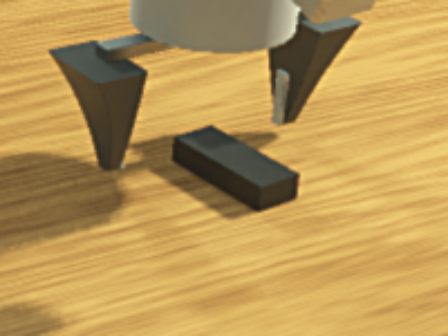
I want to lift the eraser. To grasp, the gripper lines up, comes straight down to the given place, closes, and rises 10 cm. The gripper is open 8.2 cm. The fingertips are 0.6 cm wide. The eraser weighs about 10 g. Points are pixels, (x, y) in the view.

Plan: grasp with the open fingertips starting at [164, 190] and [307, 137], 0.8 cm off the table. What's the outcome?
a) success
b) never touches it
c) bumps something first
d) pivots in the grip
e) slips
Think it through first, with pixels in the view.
Way in: clear.
The fingers overlap it by 0.3 cm from their tips.
Width at the pads: 2.0 cm
Once gripped, the pads press on it head-on.
Weight: about 10 g
Center of mass: [234, 167], 0.2 cm horizontally from the middle of where it's gripped
The pads can hold that.
Answer: a
